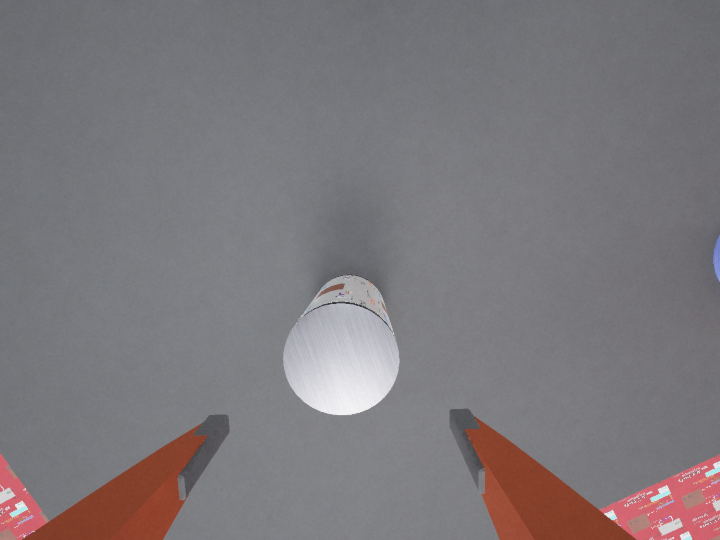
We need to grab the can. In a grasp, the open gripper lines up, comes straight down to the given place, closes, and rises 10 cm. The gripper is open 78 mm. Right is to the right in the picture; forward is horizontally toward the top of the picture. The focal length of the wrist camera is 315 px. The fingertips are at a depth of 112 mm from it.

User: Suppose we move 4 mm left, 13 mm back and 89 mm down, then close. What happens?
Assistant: It's held firmly, and lifts cleanly.

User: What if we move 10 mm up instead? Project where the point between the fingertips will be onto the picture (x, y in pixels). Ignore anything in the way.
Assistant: (336, 439)

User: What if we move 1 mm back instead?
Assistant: (337, 423)

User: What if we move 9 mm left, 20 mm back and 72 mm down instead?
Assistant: (332, 380)

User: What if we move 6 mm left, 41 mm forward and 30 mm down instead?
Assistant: (329, 291)
